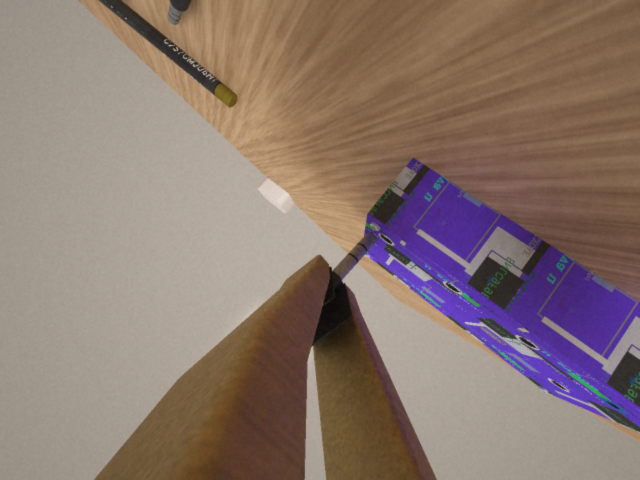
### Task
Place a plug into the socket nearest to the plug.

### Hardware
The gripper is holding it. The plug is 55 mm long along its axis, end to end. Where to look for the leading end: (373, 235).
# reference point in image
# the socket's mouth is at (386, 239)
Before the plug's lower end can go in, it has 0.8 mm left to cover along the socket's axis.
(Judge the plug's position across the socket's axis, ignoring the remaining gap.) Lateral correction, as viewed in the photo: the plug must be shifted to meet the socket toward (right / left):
Right
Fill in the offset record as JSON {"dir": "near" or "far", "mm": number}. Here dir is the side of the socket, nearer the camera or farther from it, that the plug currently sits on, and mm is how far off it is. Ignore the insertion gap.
{"dir": "far", "mm": 7}
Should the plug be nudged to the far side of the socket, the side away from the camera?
No
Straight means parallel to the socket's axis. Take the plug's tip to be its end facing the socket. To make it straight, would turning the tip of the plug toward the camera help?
Yes
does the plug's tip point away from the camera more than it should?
yes
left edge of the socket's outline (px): (380, 235)
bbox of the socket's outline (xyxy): [380, 234, 392, 243]
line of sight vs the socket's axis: 75 degrees
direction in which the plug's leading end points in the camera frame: [0.66, -0.66, 0.37]
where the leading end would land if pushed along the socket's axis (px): (374, 234)
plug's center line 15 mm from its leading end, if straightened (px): (354, 259)
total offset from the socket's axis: 9 mm
